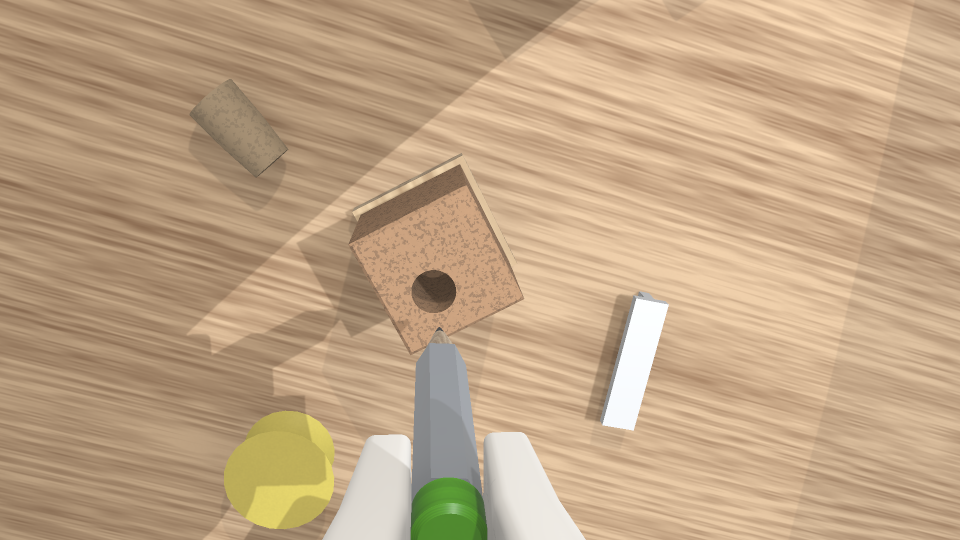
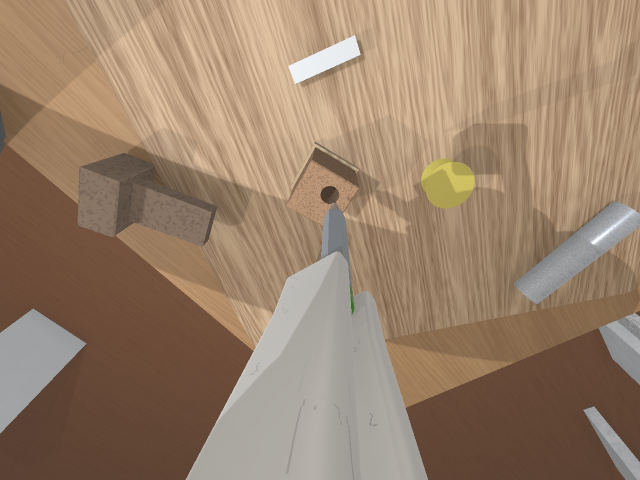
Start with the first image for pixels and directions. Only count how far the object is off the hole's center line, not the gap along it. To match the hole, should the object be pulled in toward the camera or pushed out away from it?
Pulled in
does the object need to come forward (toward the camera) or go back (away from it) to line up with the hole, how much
forward, 3.8 mm
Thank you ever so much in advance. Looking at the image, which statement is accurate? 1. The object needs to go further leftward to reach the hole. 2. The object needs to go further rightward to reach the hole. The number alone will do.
1
